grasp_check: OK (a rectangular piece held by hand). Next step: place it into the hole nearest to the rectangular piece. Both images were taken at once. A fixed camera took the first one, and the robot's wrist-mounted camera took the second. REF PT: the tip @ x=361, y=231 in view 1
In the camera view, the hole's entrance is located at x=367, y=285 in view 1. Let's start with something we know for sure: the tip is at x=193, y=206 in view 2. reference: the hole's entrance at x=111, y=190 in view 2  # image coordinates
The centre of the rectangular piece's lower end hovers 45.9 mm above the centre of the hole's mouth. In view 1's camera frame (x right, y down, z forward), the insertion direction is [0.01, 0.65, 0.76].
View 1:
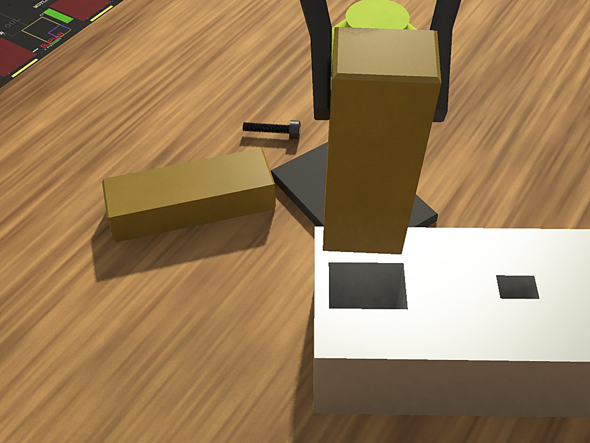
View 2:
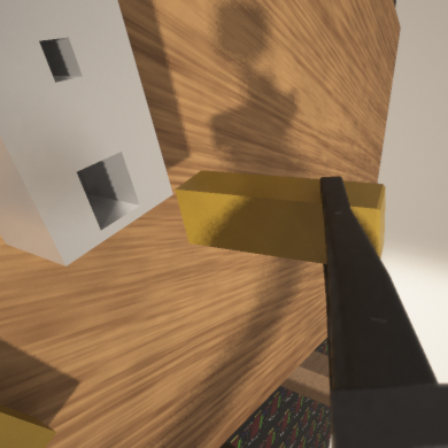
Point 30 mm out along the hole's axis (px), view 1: x=371, y=241
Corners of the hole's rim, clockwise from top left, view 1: x=328, y=262, x=403, y=262, x=407, y=309, x=328, y=308
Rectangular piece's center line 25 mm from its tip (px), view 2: x=238, y=211
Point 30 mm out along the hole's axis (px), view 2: x=154, y=199
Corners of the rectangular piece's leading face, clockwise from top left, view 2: x=174, y=190, x=198, y=173, x=208, y=219, x=187, y=239
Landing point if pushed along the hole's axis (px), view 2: x=127, y=192
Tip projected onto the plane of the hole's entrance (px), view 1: x=355, y=299
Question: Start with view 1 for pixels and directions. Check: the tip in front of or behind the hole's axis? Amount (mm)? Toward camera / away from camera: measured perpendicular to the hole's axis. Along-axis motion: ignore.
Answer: 8.3 mm in front
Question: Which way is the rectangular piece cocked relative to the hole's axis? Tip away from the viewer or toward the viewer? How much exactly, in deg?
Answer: 6 deg away
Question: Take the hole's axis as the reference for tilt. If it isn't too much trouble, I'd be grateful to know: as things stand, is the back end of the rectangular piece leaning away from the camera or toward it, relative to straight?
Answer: Toward
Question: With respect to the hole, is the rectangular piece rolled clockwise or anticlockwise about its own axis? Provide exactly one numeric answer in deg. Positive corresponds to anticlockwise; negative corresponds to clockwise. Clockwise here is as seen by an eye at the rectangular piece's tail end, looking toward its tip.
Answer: -2
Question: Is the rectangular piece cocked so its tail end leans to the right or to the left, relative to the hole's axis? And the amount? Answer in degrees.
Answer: 1 deg right
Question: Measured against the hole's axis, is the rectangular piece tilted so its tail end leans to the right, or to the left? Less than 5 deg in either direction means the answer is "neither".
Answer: neither
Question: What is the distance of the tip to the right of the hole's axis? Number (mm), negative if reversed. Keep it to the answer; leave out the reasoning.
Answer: -4.3
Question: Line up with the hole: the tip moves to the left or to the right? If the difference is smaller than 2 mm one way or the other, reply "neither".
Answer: Right
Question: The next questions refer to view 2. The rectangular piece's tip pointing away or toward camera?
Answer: toward
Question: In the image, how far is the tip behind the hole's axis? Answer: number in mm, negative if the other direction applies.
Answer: 9.3
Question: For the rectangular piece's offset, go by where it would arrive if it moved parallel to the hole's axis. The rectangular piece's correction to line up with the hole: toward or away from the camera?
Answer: Toward
